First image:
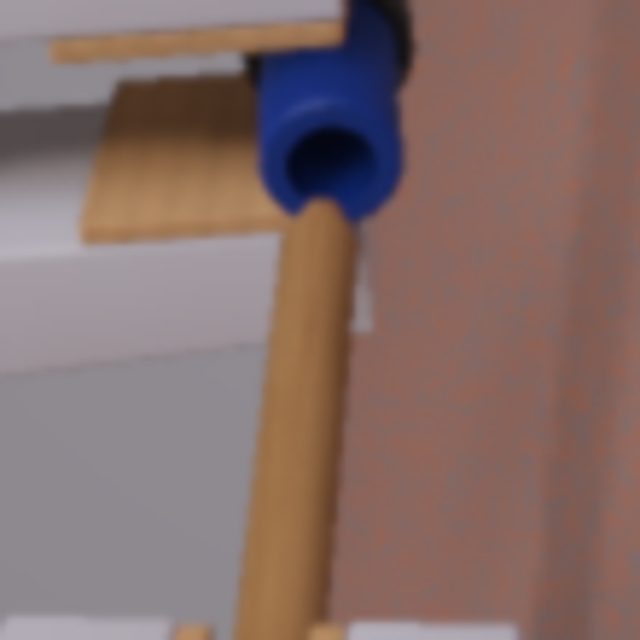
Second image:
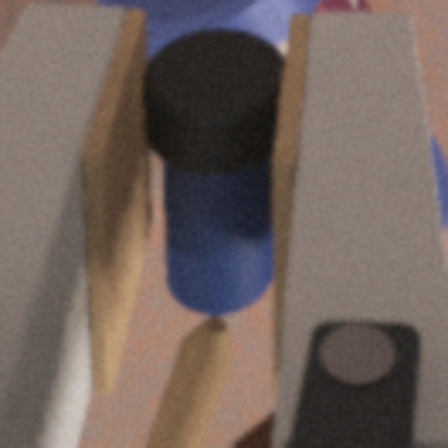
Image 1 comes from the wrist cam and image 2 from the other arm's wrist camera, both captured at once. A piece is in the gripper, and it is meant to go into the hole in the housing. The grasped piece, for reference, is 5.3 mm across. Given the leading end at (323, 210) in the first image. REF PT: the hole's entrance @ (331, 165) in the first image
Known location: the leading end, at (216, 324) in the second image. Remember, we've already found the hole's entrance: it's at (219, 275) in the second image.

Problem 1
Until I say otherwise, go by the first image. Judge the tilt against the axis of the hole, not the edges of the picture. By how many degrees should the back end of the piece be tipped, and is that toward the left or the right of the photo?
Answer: 5°, toward the right.
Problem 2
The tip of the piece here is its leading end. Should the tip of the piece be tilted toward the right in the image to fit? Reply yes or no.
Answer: no
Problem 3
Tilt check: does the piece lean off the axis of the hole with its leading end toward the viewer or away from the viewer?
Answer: Toward
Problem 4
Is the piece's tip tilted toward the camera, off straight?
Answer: Yes.
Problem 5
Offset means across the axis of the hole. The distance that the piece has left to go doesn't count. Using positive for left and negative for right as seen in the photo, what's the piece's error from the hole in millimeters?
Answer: +0.6 mm
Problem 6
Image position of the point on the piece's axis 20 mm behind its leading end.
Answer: (298, 454)
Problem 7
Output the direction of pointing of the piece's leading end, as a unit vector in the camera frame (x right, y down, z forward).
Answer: [0.01, -0.66, 0.75]
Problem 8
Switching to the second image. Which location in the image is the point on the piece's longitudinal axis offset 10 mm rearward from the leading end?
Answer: (187, 406)
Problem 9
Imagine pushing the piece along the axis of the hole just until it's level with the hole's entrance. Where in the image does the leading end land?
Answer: (215, 280)
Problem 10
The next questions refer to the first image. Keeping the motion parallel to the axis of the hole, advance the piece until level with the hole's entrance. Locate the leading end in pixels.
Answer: (322, 170)
